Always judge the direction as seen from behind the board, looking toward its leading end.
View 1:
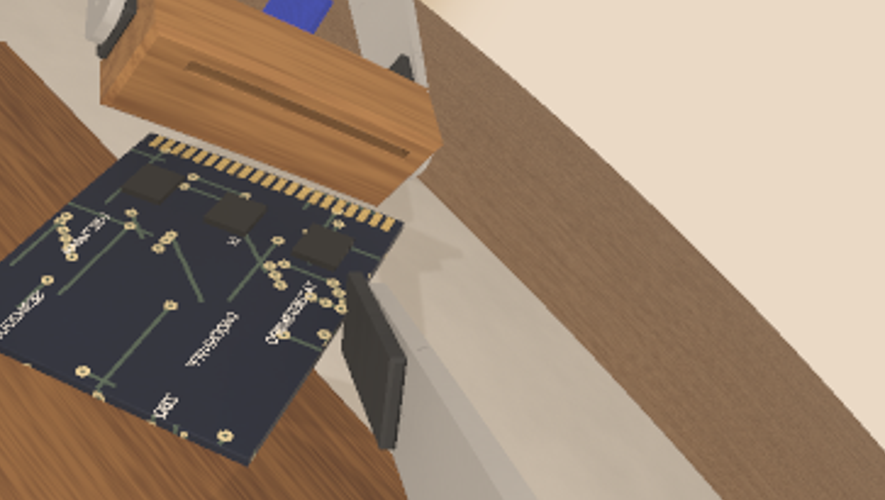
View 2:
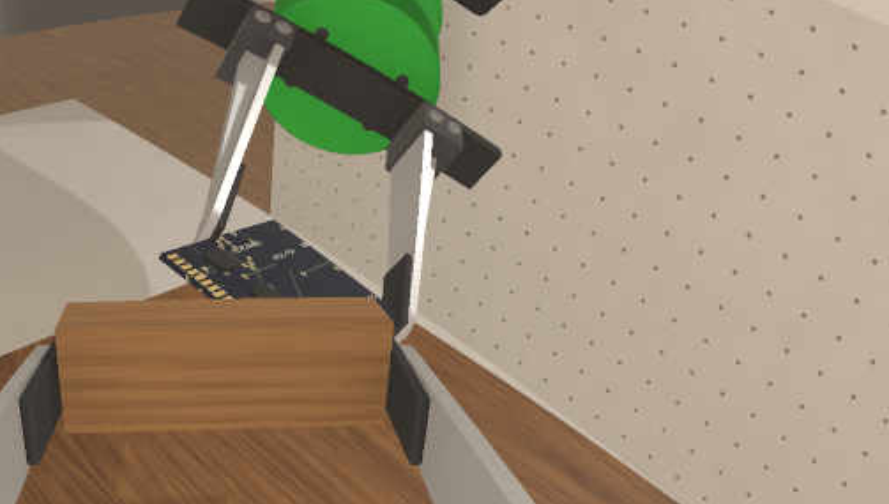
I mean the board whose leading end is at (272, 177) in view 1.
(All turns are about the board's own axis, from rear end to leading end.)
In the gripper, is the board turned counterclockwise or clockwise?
clockwise

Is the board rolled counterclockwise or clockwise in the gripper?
clockwise
